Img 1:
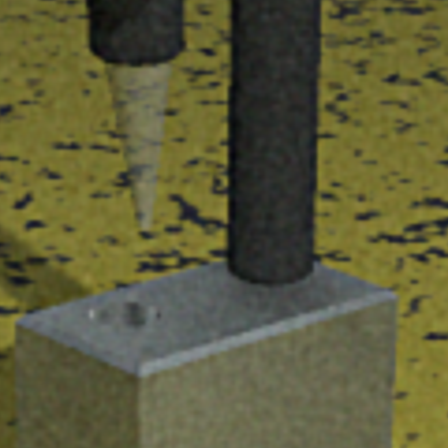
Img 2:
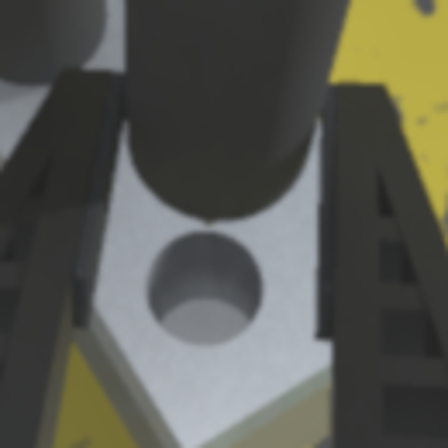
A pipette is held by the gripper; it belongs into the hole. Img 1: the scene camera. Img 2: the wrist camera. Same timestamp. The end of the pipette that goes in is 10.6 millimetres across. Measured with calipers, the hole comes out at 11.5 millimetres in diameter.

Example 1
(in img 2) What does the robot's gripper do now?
Swing the pipette's rear end 2 deg toward the top of the picture, pivoting on its lower end. Move the pipette 3.1 mm toward the bottom of the picture. Then slide it straight in.
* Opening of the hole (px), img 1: [124, 314]
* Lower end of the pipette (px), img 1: [144, 226]
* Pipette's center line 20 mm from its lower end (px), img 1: [139, 105]
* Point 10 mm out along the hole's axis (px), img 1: [124, 255]
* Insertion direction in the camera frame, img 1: [-0.05, 0.88, 0.48]
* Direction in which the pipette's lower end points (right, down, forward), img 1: [-0.02, 0.86, 0.51]
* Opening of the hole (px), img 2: [204, 287]
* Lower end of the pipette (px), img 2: [208, 215]
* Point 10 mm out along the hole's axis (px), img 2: [204, 262]
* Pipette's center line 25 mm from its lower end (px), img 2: [217, 144]
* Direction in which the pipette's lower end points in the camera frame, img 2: [-0.02, 0.34, 0.94]
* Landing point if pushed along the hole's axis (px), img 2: [208, 256]
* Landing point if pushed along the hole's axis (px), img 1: [144, 314]

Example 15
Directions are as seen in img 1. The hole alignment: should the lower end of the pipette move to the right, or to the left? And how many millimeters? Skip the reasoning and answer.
3.1 mm left

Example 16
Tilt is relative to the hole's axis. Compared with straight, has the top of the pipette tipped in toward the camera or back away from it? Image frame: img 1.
It has tipped 2 degrees in toward the camera.

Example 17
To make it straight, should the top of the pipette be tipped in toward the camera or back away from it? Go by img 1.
It should be tipped 2 degrees back away from the camera.

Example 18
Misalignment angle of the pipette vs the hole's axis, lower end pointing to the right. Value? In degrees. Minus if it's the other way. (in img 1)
2
